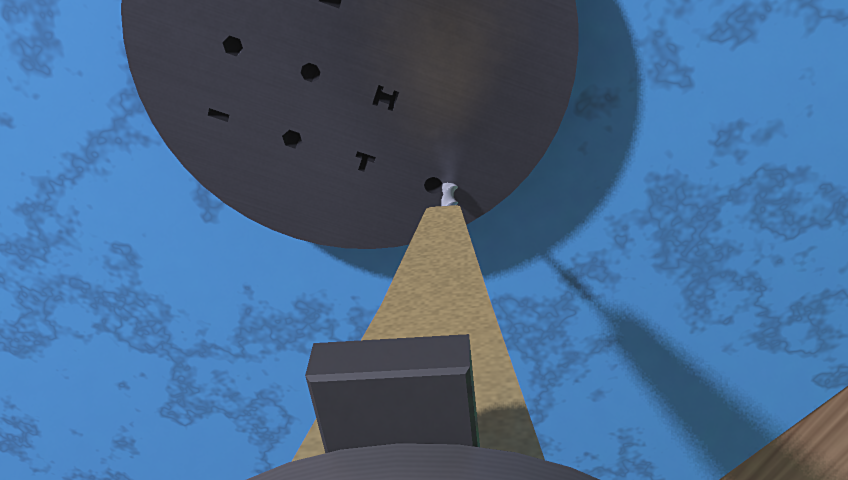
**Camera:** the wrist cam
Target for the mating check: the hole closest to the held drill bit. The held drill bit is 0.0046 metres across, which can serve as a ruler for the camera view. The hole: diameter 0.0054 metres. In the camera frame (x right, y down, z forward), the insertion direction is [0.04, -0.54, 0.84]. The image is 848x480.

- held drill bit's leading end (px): (450, 186)
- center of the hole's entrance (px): (433, 185)
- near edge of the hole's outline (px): (433, 177)
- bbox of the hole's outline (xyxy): [424, 177, 442, 193]
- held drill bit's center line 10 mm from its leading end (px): (449, 199)
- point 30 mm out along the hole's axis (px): (430, 240)
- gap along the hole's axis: 0.3 mm
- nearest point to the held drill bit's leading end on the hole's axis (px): (433, 185)
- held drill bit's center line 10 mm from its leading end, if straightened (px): (449, 203)
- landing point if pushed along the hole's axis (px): (450, 185)
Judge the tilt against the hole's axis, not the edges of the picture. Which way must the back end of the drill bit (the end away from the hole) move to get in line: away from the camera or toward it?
Away from the camera
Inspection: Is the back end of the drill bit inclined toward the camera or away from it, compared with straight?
The back end is inclined 6° toward the camera.
